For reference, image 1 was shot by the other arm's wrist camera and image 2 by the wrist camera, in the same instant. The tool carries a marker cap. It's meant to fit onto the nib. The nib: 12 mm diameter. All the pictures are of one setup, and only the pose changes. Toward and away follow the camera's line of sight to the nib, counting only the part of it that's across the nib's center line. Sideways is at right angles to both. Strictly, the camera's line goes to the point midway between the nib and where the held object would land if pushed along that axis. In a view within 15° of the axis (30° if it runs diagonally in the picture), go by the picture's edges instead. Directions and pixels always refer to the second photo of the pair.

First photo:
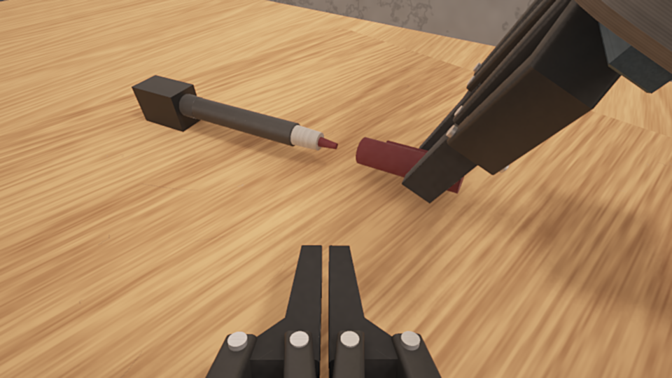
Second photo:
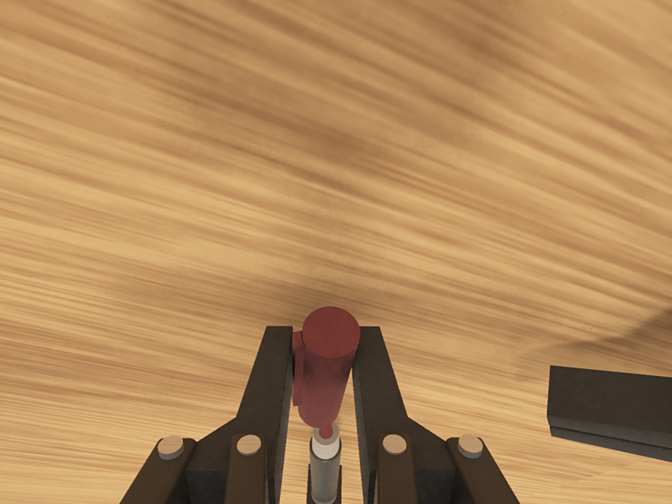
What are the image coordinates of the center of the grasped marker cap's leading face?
(318, 406)

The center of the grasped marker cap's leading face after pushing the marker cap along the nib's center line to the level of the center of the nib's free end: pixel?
(318, 420)

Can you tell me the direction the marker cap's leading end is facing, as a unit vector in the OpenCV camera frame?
[-0.09, 0.64, 0.77]

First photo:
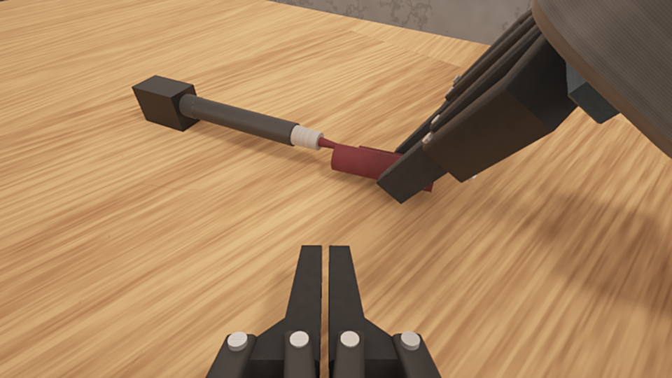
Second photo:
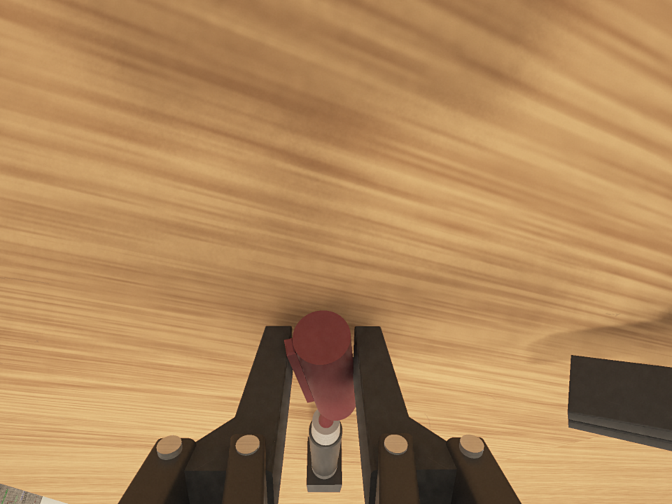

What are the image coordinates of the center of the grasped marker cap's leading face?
(336, 399)

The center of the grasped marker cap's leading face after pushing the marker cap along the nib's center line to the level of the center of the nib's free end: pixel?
(336, 399)

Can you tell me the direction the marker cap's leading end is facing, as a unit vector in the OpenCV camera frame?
[0.07, 0.58, 0.81]

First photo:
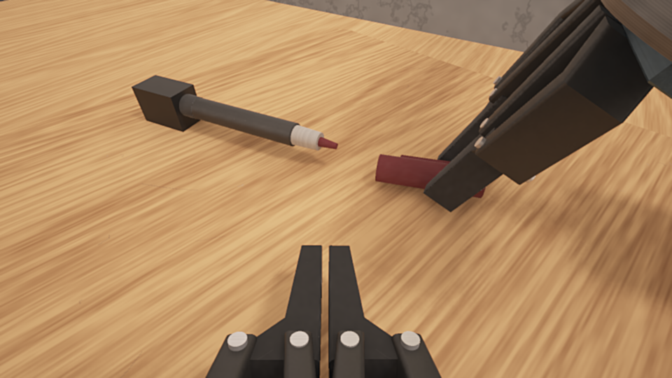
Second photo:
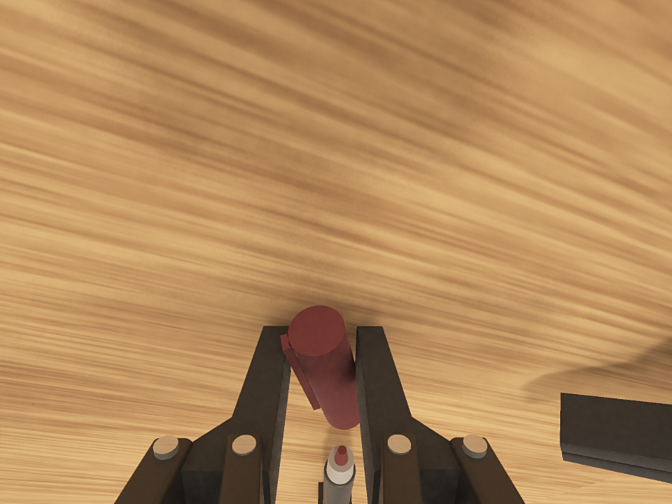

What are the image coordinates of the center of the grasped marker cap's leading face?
(344, 408)

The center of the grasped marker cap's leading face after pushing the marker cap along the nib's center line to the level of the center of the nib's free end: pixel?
(342, 433)

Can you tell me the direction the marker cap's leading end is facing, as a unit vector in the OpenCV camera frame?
[0.15, 0.65, 0.75]

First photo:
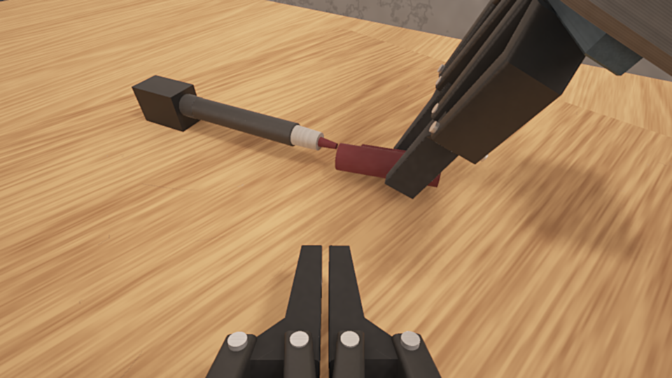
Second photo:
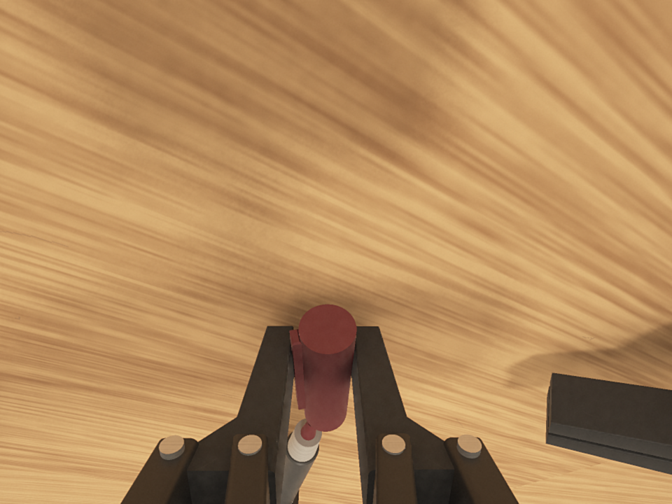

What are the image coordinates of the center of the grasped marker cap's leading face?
(325, 410)

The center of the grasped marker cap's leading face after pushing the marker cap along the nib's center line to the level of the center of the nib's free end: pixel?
(324, 413)

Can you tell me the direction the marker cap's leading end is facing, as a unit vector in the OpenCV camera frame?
[-0.03, 0.67, 0.74]

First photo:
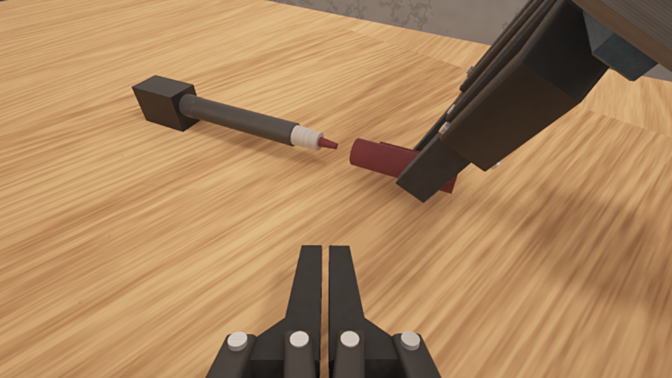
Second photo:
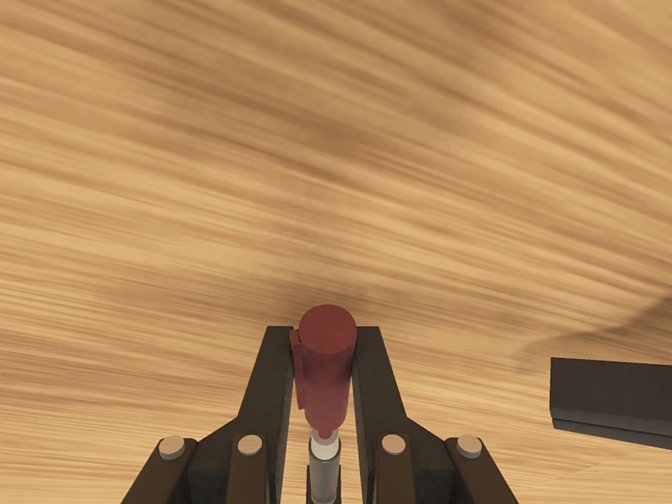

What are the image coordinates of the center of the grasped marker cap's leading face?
(325, 410)

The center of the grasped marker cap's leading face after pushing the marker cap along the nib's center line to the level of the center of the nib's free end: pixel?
(325, 421)

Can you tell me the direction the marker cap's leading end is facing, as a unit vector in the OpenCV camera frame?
[-0.03, 0.67, 0.74]
